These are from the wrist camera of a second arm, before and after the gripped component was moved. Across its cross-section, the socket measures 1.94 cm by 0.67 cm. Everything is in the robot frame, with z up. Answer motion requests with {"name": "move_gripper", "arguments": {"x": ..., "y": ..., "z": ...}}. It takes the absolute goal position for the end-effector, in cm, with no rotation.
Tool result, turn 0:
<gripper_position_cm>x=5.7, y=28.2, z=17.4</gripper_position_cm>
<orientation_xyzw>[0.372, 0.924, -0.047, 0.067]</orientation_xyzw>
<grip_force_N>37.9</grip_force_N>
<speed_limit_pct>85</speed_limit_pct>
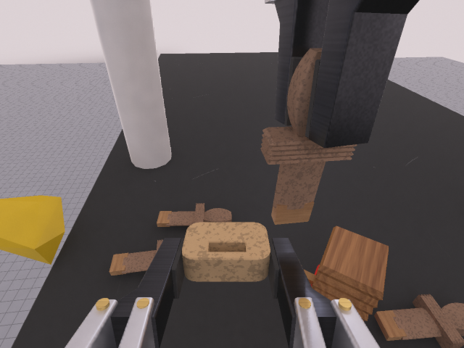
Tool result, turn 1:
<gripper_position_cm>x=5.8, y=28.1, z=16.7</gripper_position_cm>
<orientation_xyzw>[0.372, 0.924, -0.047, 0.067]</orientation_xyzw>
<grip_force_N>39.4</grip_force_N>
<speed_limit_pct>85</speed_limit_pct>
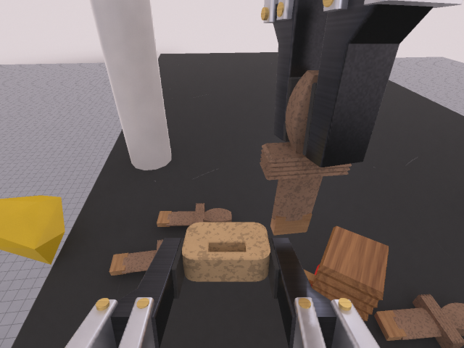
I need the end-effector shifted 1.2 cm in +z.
{"name": "move_gripper", "arguments": {"x": 5.8, "y": 28.1, "z": 17.9}}
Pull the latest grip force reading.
39.4 N
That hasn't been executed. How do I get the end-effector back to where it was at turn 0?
{"name": "move_gripper", "arguments": {"x": 5.7, "y": 28.2, "z": 17.4}}
